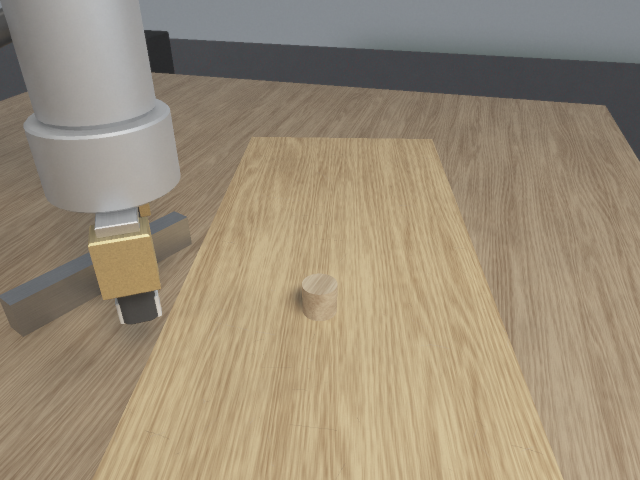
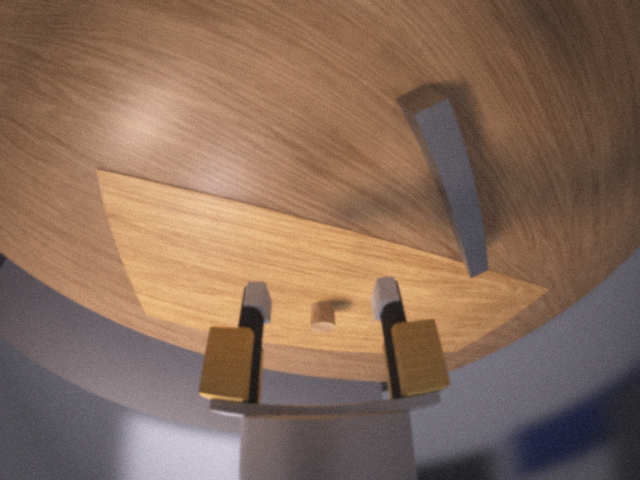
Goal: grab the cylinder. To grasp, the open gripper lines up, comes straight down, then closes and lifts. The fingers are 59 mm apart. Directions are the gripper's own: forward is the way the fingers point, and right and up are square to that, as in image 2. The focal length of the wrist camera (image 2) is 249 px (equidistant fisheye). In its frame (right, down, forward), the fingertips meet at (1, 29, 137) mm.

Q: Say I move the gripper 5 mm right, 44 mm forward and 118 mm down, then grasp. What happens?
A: It's held firmly, and lifts cleanly.

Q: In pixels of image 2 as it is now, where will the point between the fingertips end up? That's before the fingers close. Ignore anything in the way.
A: (326, 315)

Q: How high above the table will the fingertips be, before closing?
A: 13 mm
